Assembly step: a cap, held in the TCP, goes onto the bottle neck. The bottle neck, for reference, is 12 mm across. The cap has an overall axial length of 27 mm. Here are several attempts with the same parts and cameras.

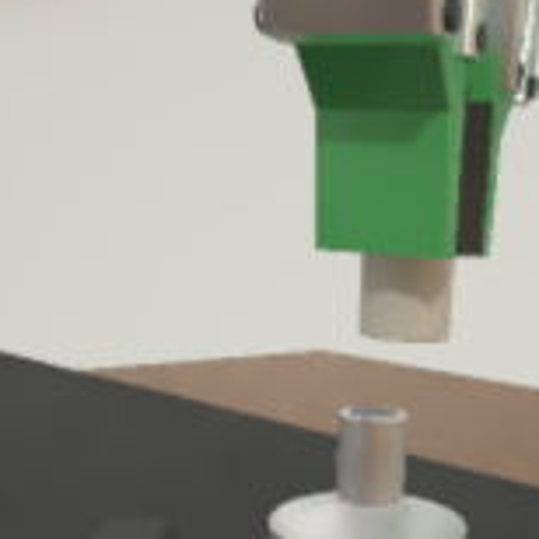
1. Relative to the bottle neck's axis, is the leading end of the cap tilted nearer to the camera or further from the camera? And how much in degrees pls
0 degrees
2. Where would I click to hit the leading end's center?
[403, 337]
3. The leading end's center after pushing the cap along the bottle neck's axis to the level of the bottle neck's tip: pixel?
[400, 403]

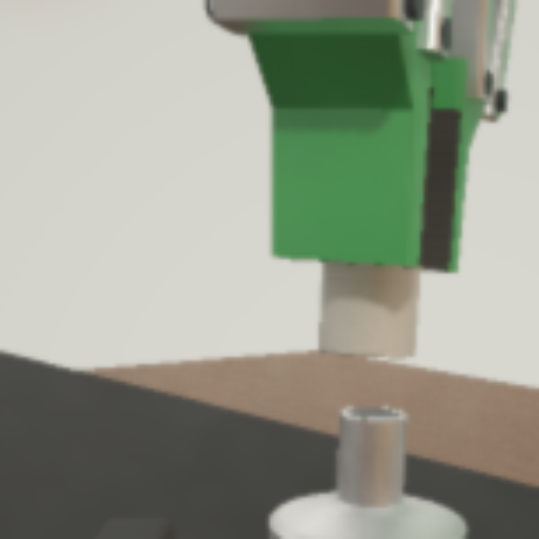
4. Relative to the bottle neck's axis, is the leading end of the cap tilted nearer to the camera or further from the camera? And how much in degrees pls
3 degrees nearer
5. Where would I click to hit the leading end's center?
[366, 353]
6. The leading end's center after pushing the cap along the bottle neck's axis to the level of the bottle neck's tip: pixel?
[364, 411]

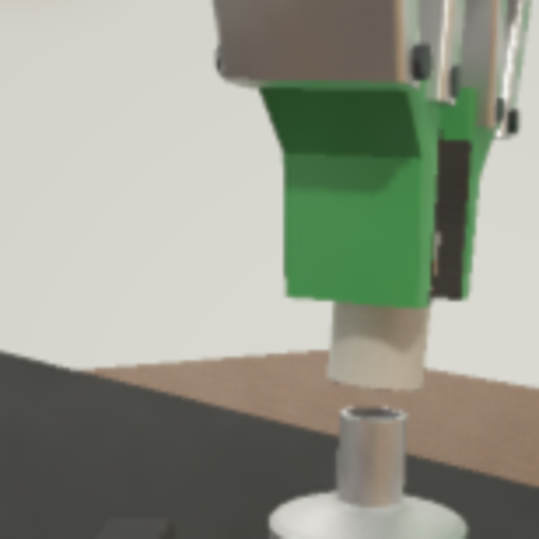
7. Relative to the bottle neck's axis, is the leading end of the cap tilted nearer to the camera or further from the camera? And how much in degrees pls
2 degrees nearer
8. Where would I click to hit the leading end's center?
[374, 383]
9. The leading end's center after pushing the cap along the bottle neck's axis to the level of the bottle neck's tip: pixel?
[373, 410]

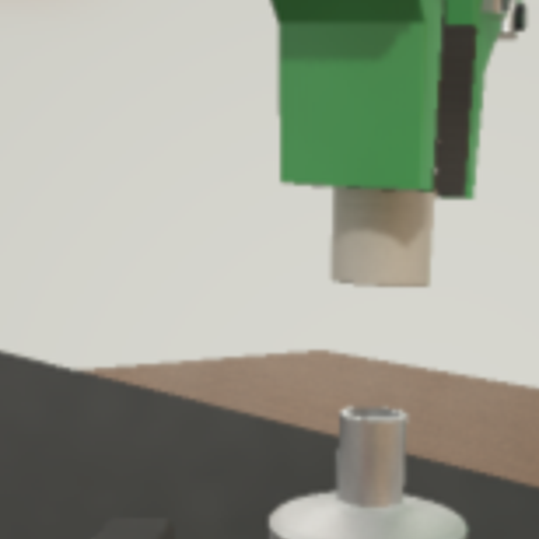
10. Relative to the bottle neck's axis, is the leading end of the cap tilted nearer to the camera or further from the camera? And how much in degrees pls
0 degrees
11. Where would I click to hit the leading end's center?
[380, 283]
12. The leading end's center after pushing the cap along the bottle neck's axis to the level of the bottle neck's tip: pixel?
[373, 413]

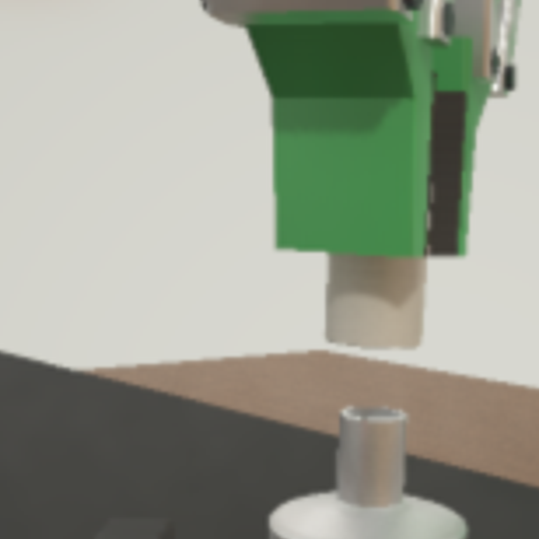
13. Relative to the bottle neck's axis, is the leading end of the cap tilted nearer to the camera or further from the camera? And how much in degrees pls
0 degrees
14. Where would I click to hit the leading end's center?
[373, 342]
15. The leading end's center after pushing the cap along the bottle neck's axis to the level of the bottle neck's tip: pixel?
[370, 412]

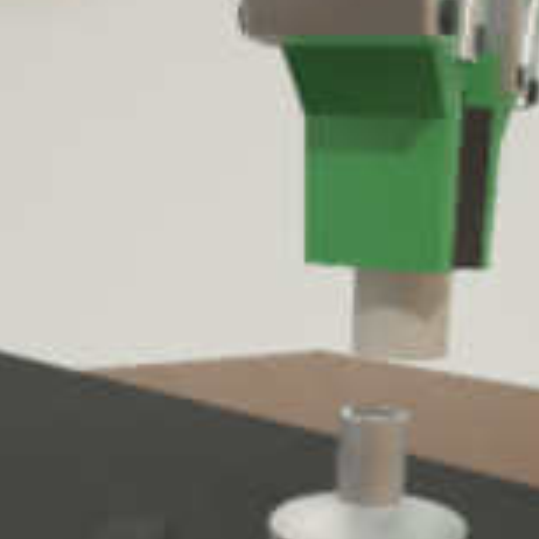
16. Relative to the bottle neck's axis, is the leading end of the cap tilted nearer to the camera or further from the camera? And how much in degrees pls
0 degrees
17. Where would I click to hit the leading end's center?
[399, 353]
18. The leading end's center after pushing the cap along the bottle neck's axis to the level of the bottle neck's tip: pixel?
[395, 411]
